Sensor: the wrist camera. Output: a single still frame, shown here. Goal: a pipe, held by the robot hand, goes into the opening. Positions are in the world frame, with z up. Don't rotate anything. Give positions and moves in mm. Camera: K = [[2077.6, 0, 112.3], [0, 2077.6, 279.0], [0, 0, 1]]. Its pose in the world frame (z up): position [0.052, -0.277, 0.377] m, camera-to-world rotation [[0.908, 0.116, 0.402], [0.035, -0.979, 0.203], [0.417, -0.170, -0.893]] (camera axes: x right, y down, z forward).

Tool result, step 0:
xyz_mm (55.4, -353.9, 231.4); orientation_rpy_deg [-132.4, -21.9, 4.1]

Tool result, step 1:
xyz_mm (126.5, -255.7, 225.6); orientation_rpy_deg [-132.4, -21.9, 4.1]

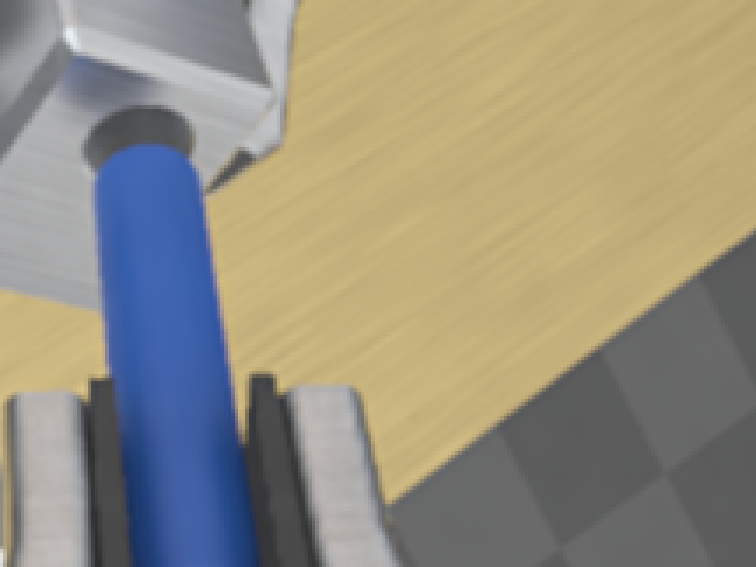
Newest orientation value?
[-132.4, -21.9, 4.1]

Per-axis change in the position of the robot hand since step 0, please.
(71.1, 98.2, -5.8)

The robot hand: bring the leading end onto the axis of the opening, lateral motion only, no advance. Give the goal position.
(127.7, -256.4, 224.5)
